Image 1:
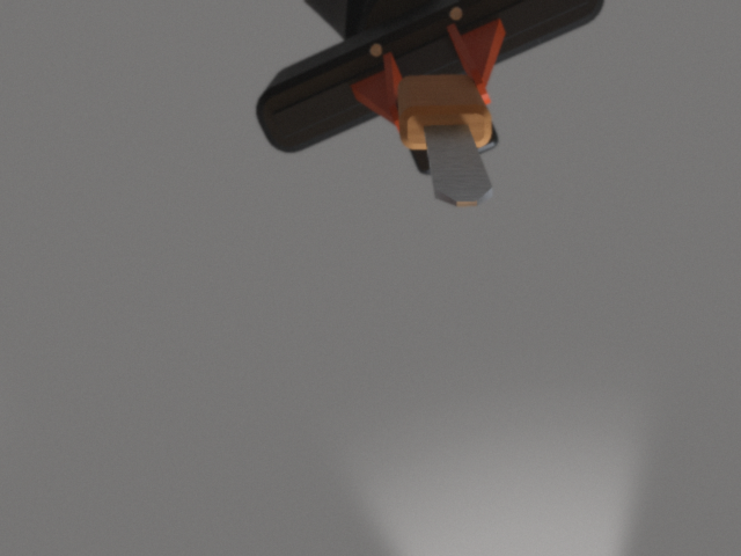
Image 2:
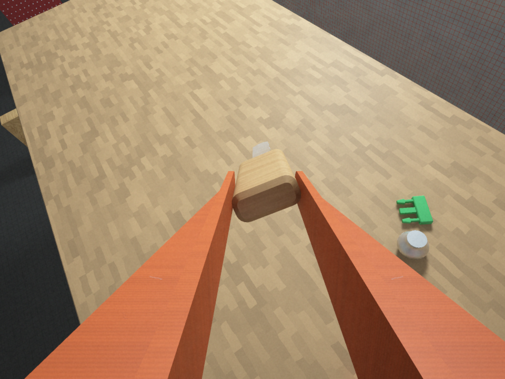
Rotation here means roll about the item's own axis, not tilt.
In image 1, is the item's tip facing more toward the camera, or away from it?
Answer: Toward

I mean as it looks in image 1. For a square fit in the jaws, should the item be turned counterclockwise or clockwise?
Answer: Counterclockwise

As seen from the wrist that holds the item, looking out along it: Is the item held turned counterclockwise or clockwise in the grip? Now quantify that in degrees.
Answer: Counterclockwise, 22°
